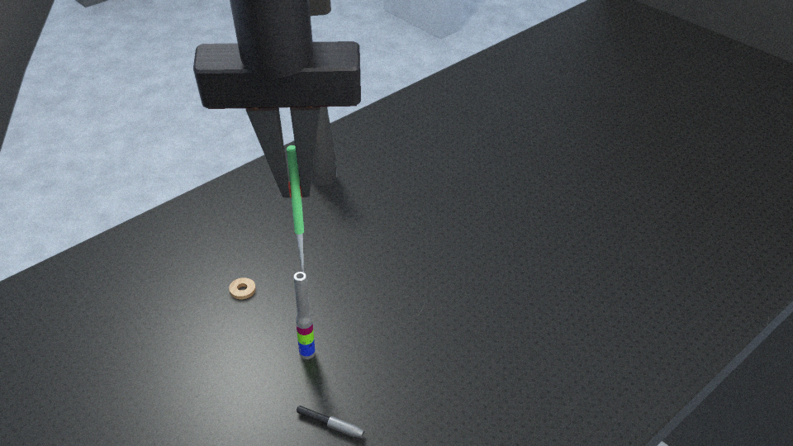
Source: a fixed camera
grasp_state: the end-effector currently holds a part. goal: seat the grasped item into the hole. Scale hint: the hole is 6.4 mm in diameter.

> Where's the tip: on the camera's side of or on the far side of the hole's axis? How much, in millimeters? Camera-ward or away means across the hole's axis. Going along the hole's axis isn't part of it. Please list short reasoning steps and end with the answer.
Tip at (303, 271), hole at (299, 275)
Gap along the axis ≈ 11.5 mm
Pushed straight in, it lands at (304, 282)
Its miss has a component of 6.5 px towards the camera
Scale that way ≈ 0.86 px/mm
Offset = 6.5 / 0.86 = 7.6 mm
Answer: 7.6 mm to the camera's side
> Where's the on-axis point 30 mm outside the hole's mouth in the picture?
(297, 248)
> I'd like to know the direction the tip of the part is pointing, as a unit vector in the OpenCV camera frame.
[-0.01, 0.76, 0.65]
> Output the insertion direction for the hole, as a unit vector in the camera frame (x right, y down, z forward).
[-0.01, 0.76, 0.65]
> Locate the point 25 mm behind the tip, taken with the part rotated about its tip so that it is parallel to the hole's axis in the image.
(301, 248)
